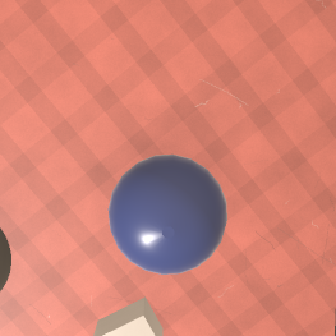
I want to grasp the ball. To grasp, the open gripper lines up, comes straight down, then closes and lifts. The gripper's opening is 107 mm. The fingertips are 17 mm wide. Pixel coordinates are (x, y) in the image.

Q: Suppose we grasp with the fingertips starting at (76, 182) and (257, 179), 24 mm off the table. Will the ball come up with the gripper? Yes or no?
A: Yes
